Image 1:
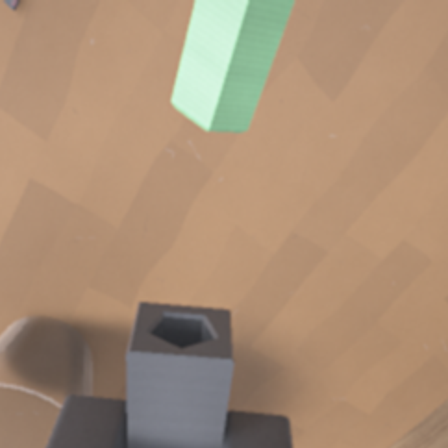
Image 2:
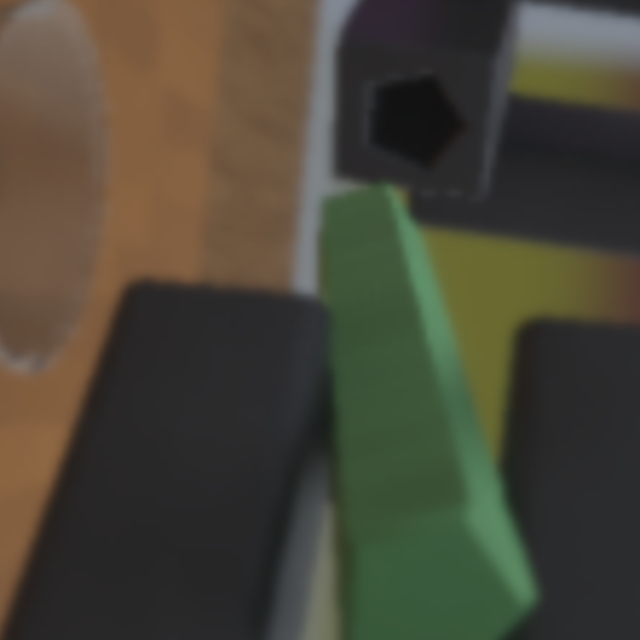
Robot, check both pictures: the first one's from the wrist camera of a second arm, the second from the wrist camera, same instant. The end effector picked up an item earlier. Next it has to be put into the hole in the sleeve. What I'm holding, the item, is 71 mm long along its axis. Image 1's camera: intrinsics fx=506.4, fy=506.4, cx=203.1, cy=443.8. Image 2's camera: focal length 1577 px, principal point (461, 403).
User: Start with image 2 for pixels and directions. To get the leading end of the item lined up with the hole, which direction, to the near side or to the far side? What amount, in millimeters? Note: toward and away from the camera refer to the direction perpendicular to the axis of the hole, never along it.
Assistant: 1.4 mm to the far side

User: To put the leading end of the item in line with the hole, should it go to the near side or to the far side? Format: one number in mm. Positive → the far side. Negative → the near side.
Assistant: 1.4

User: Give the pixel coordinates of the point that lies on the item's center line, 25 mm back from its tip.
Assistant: (379, 314)

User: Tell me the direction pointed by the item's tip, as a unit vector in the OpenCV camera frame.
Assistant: [-0.10, -0.34, 0.93]

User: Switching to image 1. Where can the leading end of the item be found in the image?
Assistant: (209, 116)

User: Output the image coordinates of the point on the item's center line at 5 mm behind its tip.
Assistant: (223, 70)

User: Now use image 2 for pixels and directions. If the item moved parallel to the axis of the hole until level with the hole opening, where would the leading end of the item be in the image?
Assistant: (410, 108)

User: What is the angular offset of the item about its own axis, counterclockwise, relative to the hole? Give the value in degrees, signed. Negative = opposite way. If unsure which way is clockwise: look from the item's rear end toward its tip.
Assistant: 0

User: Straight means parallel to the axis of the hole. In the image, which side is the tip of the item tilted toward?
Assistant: Left

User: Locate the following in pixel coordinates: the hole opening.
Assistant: (411, 121)

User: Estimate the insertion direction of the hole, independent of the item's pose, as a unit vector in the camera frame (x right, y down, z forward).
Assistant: [0.11, -0.53, 0.84]

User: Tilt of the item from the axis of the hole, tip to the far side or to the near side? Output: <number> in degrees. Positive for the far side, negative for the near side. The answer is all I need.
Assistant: 16

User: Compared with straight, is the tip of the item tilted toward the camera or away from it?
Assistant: The tip is tilted 16° away from the camera.

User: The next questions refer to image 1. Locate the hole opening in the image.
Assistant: (182, 328)

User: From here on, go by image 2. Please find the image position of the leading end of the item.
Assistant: (364, 232)

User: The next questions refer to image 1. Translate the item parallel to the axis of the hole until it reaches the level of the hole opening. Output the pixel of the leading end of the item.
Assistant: (192, 328)

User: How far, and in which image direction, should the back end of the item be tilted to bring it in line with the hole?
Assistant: 13° to the left

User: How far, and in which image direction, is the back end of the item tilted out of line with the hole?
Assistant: 13° to the right
